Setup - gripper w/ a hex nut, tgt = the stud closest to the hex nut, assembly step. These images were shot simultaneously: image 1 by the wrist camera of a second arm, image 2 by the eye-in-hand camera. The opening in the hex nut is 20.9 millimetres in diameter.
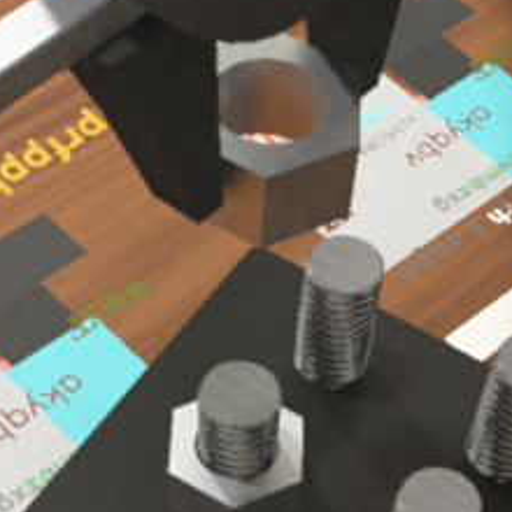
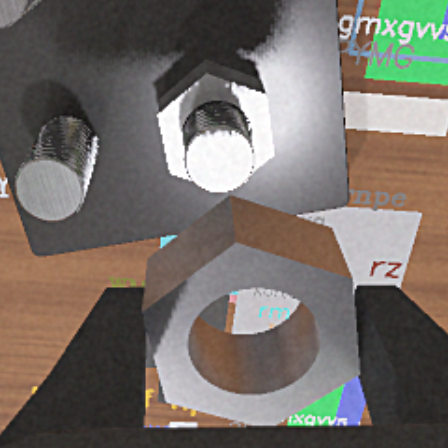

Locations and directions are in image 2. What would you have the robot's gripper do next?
Shift the hex nut 2 mm left and 3 mm away from the camera. Then guide it straight on.
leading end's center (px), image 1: (263, 174)
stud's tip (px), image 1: (240, 392)
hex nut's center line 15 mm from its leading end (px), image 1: (268, 109)
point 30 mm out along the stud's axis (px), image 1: (246, 304)
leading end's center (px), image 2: (245, 287)
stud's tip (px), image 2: (219, 161)
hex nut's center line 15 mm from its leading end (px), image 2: (252, 336)
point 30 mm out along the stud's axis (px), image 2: (225, 208)
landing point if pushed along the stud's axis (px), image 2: (226, 149)
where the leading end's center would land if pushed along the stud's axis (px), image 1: (245, 404)
